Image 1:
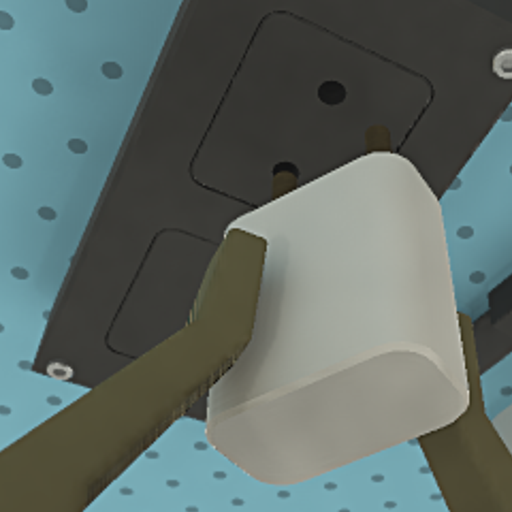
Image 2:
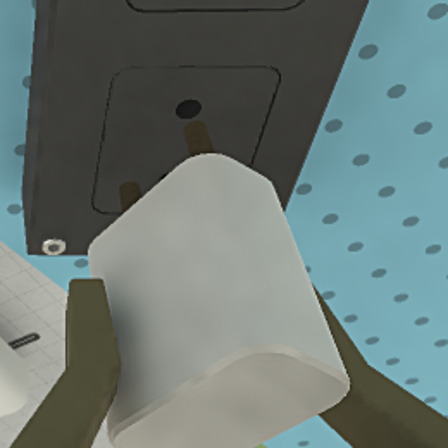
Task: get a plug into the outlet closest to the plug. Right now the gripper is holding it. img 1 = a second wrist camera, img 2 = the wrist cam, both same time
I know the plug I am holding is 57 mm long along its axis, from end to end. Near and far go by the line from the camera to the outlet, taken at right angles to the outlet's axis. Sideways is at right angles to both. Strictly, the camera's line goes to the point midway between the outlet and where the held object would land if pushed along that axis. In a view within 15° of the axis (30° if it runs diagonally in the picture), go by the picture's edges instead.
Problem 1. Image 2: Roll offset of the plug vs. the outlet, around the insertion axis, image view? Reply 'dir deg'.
cw 32
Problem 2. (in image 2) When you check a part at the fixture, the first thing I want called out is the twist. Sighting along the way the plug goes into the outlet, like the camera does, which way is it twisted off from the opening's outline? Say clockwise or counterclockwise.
clockwise
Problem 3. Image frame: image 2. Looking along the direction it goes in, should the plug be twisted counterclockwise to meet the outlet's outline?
Yes.
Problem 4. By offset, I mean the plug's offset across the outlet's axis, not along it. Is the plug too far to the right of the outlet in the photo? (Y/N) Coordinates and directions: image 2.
N
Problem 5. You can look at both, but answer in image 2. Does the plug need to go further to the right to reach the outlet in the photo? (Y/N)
Y
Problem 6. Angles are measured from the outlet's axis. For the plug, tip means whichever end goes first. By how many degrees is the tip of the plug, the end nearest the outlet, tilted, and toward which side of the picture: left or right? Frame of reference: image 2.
3° to the right
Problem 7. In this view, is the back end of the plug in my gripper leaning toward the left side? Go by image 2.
Yes
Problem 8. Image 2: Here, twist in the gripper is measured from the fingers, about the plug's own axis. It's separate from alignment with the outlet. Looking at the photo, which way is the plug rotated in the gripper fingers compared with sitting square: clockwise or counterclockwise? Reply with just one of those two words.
clockwise
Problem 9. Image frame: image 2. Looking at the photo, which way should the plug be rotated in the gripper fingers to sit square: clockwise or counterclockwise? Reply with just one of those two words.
counterclockwise
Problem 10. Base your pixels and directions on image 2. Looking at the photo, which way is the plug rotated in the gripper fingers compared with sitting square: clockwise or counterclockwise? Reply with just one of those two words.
clockwise
